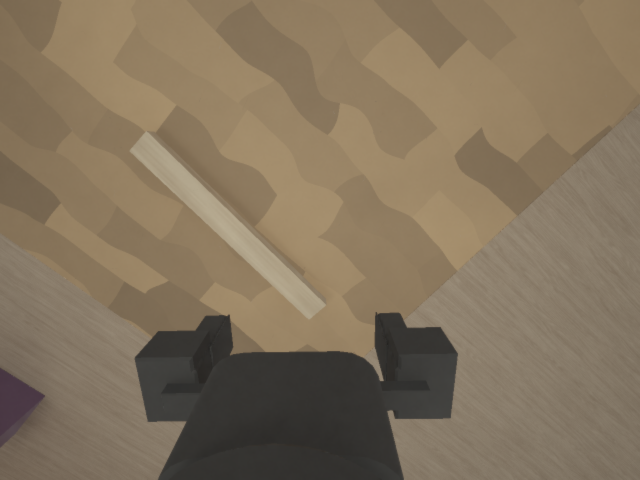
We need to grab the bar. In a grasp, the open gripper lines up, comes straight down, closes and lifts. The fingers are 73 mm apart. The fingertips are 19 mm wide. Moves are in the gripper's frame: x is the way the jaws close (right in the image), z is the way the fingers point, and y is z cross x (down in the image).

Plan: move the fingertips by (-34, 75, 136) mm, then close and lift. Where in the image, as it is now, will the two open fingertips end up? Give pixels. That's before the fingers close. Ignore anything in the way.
(242, 323) and (316, 322)

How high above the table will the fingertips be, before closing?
4 mm

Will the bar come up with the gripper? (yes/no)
no

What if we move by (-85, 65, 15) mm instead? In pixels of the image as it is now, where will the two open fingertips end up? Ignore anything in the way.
(110, 413) and (228, 411)

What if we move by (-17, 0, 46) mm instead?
(225, 292) and (337, 290)

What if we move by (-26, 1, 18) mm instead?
(195, 316) and (324, 314)

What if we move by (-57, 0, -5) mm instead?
(115, 338) and (261, 336)
